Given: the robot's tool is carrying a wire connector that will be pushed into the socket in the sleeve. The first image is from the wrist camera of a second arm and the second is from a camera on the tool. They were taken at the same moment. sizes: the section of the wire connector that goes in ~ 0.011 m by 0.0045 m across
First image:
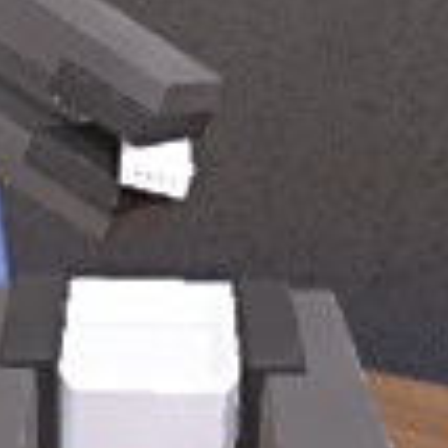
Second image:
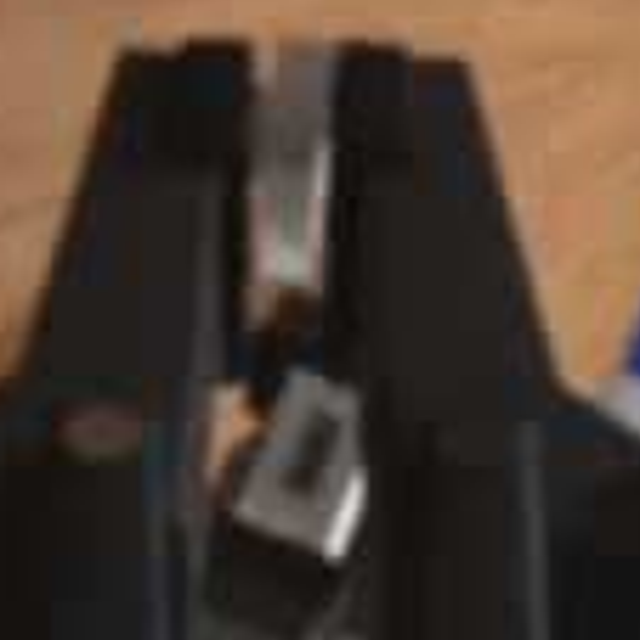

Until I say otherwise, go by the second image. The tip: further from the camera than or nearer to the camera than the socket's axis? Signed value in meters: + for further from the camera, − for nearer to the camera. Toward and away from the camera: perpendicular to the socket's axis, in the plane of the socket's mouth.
0.0017
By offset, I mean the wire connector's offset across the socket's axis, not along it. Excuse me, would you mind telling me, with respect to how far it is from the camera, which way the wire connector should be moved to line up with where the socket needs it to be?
Nearer the camera
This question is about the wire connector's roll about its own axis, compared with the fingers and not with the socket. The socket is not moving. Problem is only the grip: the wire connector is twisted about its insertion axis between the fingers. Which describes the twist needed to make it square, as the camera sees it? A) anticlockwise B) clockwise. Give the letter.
A
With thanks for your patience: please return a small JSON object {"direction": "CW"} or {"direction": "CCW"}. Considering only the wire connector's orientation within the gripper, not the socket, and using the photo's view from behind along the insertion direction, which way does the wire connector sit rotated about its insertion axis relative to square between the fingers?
{"direction": "CW"}
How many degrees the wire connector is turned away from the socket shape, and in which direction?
13° counterclockwise
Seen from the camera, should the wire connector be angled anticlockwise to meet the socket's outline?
No
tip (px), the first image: [155, 178]
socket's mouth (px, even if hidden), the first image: [150, 327]
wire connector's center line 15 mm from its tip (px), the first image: [155, 148]
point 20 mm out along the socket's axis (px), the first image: [151, 260]
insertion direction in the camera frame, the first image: [-0.02, 0.44, -0.90]
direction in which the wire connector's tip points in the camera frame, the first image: [-0.02, 0.44, -0.90]
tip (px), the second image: [292, 225]
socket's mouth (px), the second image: [311, 453]
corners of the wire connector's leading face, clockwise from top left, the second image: [277, 172], [323, 178], [307, 281], [260, 274]
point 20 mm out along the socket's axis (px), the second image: [316, 397]
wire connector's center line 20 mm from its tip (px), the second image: [296, 125]
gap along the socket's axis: 0.0620 m
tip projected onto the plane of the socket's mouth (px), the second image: [284, 438]
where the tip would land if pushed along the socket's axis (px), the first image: [153, 354]
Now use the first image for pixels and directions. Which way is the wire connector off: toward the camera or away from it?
Away from the camera, 3.9 mm.
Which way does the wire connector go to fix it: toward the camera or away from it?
Toward the camera, 3.9 mm.
